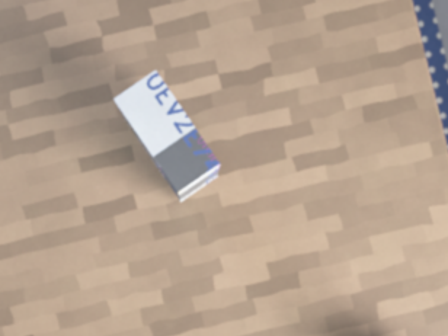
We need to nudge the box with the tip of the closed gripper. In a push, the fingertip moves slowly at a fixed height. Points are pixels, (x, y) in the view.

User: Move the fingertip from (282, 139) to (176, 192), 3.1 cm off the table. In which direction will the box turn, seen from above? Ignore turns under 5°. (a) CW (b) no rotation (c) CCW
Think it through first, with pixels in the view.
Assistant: In the view, it goes mostly left.
The center of mass is at (169, 140).
The push's line passes below the center of mass.
Pushing left, below the center of mass, turns it clockwise.
Answer: a
